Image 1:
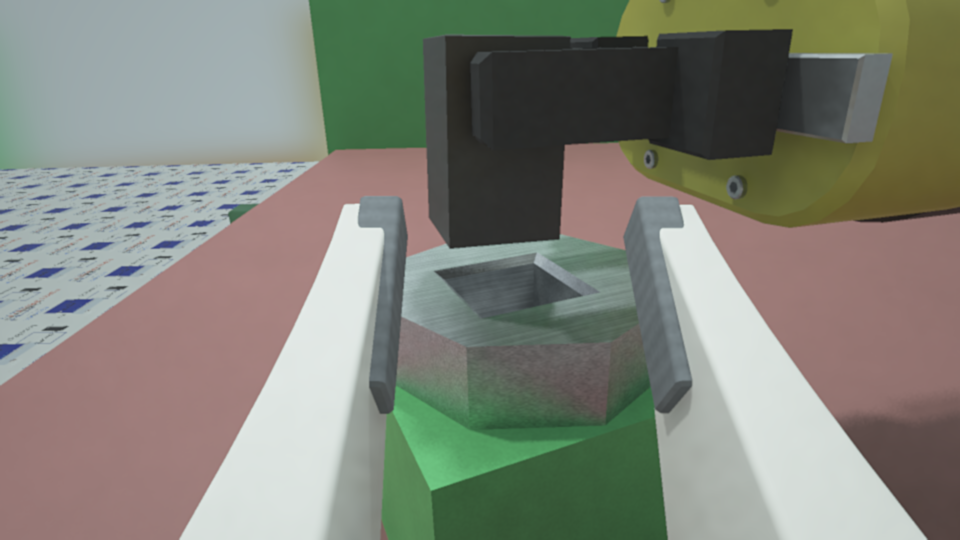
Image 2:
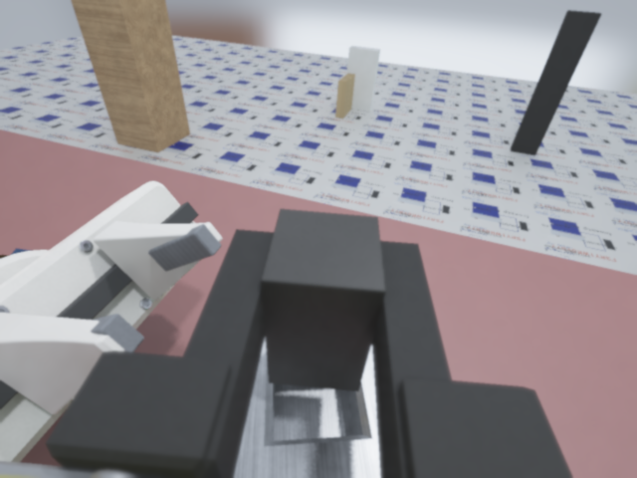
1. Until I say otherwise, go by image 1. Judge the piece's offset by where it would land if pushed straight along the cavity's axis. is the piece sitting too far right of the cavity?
no

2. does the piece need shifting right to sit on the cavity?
yes

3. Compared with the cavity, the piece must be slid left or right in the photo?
Right

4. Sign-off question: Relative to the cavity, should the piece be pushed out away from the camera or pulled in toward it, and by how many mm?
Out away from the camera, 2 mm
